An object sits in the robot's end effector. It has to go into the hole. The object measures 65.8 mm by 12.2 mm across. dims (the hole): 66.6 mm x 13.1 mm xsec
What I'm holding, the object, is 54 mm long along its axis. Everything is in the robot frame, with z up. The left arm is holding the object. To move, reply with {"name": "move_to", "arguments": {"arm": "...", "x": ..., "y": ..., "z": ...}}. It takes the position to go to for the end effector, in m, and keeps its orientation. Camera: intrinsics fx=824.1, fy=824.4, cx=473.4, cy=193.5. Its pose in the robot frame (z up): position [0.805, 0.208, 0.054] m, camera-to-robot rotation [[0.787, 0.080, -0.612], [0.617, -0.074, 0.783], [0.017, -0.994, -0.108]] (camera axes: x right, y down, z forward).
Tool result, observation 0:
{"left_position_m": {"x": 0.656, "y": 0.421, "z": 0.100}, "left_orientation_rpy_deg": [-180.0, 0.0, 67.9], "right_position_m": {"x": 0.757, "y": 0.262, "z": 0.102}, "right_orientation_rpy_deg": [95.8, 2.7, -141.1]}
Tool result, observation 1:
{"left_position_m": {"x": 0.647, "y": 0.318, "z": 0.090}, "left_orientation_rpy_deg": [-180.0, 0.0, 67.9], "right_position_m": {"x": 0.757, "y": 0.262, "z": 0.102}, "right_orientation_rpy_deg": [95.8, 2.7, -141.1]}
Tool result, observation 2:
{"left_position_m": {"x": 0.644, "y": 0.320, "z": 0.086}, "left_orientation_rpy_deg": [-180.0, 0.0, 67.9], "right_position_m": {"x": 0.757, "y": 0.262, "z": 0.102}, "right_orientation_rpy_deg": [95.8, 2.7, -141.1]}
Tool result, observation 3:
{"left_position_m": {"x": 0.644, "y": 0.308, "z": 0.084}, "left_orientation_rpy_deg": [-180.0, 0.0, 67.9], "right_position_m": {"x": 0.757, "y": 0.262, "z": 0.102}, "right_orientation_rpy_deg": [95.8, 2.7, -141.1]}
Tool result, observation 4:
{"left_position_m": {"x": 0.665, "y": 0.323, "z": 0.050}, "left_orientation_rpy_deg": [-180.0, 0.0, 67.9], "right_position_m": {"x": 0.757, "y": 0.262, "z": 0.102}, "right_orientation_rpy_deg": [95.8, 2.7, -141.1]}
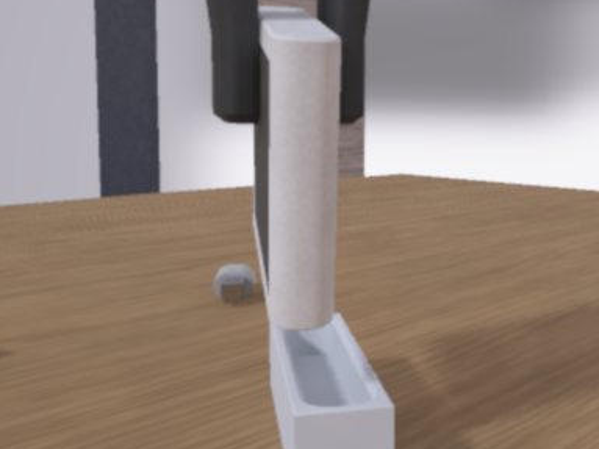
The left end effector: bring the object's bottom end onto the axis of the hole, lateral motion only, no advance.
{"name": "move_to", "arguments": {"arm": "left", "x": 0.668, "y": 0.330, "z": 0.050}}

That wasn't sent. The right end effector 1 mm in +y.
{"name": "move_to", "arguments": {"arm": "right", "x": 0.757, "y": 0.263, "z": 0.102}}
